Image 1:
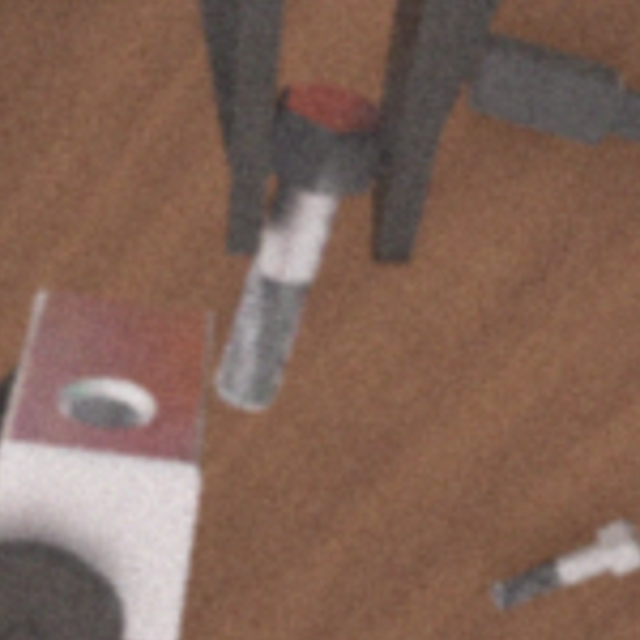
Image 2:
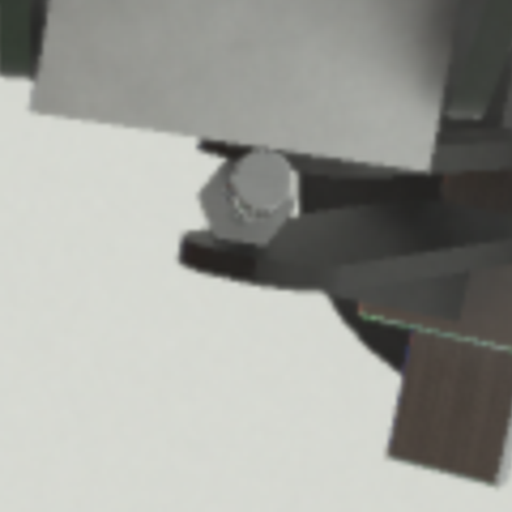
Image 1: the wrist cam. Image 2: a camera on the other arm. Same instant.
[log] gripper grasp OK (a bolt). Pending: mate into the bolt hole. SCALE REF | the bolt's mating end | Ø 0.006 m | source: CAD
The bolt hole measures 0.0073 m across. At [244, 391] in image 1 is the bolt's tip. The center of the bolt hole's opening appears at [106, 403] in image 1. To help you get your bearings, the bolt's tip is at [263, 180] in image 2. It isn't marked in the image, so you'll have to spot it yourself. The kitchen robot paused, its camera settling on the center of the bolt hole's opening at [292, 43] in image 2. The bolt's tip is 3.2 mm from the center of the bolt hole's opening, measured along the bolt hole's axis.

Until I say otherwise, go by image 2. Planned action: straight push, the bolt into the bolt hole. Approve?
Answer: No. Swing the bolt's back end 4° left and 8° up in the image, pivoting on its tip. Shift the bolt 0.0019 m right and 0.0130 m up in the image. Then slide it straight in.
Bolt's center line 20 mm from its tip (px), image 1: [302, 210]
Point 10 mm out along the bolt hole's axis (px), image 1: [116, 311]
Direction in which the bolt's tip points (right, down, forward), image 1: [-0.19, 0.74, 0.64]
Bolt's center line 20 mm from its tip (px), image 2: [250, 196]
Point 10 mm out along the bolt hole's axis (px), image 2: [277, 45]
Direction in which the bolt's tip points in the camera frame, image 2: [-0.08, 0.06, -0.99]
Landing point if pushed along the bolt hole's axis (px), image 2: [267, 181]
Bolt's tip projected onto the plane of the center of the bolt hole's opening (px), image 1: [240, 420]
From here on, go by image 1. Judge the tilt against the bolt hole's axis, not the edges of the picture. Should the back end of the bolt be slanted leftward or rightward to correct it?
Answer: It should be slanted leftward.
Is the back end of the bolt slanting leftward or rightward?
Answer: It slants rightward.
